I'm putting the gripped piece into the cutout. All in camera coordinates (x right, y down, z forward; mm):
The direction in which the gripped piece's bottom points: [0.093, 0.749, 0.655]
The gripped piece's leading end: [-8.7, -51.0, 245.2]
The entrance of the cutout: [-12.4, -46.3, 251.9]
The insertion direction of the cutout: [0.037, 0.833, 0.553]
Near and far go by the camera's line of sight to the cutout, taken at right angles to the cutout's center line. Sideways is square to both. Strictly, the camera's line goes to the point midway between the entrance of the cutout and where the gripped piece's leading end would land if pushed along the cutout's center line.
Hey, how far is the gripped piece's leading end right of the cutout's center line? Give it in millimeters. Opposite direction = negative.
3.8

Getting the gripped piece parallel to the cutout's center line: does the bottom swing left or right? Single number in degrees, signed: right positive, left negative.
-3.7

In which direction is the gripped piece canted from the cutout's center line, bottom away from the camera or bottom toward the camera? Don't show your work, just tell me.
Away

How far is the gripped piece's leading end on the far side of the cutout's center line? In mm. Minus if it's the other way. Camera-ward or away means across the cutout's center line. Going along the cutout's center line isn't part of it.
-3.3
